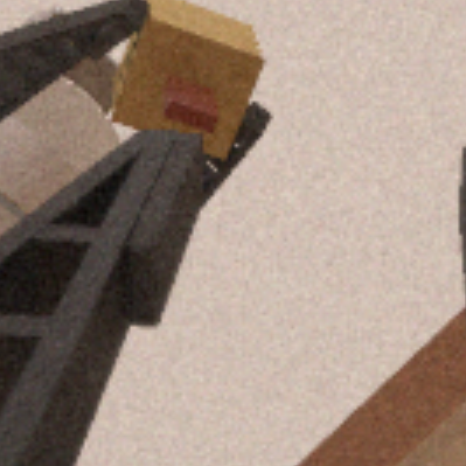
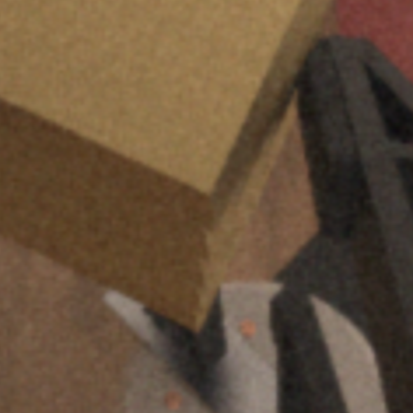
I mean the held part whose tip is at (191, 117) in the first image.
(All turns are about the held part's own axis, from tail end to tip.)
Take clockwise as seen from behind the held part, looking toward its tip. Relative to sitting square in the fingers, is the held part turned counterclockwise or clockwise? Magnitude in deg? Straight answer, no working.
23° clockwise
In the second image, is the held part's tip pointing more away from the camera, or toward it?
away
